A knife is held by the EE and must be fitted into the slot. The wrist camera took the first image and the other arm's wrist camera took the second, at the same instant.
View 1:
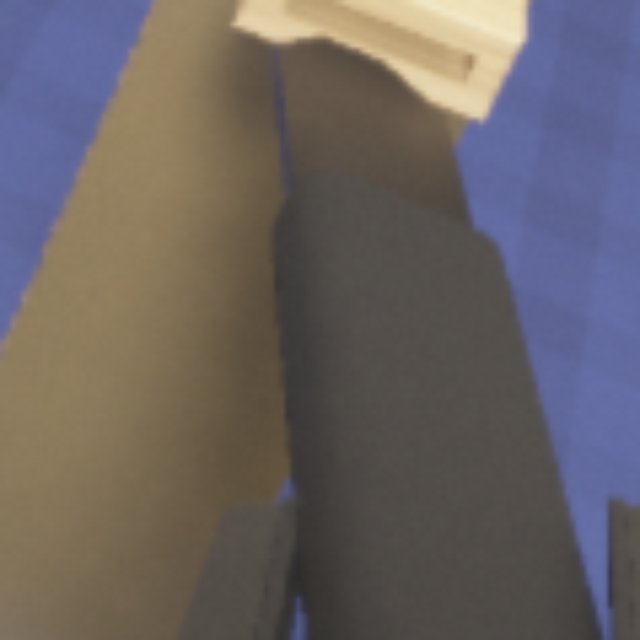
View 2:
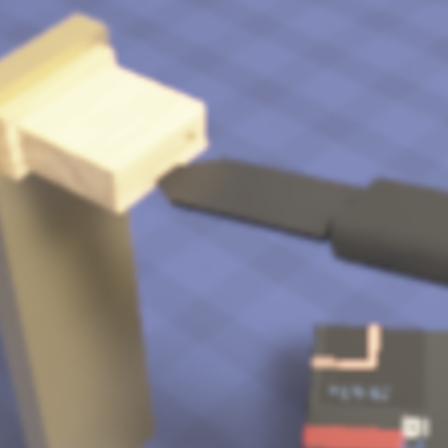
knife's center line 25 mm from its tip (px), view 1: (372, 164)
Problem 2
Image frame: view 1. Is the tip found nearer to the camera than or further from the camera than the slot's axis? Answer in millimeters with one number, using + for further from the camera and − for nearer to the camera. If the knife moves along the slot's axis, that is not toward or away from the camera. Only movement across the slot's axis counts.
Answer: 1
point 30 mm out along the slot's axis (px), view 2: (297, 220)
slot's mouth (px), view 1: (378, 35)
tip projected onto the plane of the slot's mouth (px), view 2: (157, 169)
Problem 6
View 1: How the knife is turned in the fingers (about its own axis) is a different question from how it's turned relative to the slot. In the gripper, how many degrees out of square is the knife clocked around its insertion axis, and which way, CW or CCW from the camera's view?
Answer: 28° CW
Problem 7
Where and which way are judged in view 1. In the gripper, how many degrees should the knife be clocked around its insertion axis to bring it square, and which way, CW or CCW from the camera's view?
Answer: 28° CCW
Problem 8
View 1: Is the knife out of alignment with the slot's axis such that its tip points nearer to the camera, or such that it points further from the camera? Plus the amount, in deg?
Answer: 9 degrees further
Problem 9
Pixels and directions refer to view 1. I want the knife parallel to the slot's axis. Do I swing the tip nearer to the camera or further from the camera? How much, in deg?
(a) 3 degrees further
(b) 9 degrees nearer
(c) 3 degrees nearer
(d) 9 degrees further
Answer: b
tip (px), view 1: (353, 51)
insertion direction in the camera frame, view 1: [0.02, -0.42, 0.91]
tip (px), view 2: (164, 173)
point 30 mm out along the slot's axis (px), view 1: (358, 217)
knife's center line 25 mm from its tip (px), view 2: (279, 199)
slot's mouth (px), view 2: (162, 158)
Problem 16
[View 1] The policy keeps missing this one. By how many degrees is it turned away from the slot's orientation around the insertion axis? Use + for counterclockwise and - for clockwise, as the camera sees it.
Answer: -4°
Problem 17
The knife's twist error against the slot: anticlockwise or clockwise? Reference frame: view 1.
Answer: The twist error is clockwise.
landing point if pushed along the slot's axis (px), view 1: (354, 41)
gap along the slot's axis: 2 mm
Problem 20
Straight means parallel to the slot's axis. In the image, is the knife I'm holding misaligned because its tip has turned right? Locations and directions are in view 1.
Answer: No
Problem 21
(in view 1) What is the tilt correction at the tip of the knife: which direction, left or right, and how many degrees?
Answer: Right, 6°
